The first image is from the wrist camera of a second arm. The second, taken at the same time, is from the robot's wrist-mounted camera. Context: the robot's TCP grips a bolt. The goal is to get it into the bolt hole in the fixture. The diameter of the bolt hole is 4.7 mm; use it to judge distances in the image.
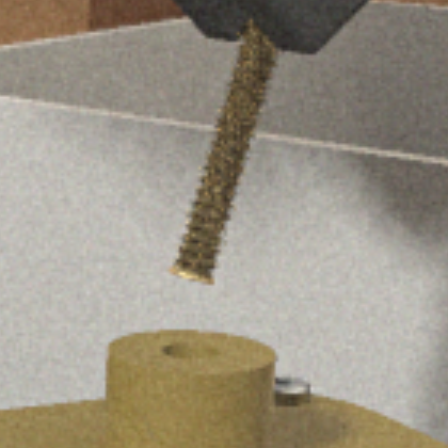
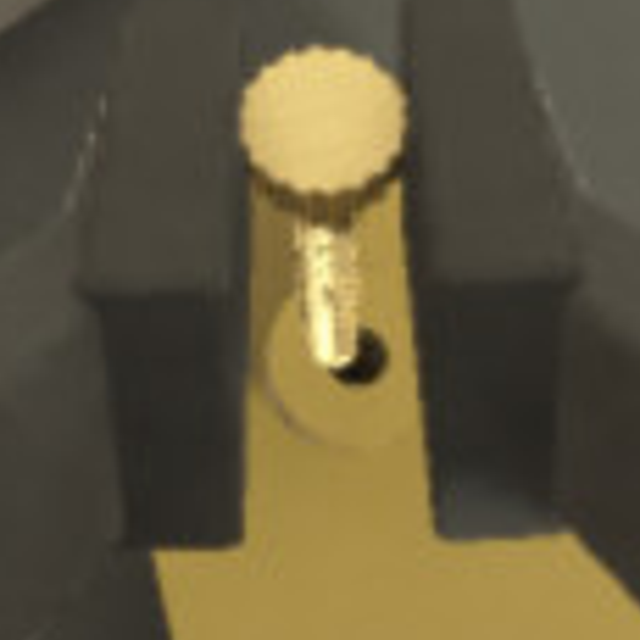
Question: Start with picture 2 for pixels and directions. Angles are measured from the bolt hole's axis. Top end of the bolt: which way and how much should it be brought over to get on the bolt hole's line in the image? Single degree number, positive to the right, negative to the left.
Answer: 5°
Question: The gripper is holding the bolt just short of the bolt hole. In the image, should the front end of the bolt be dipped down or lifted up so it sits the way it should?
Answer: up
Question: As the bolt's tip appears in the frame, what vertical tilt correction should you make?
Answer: Tip tilted up
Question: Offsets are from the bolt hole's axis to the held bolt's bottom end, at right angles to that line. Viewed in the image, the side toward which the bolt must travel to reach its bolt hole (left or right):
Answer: Right
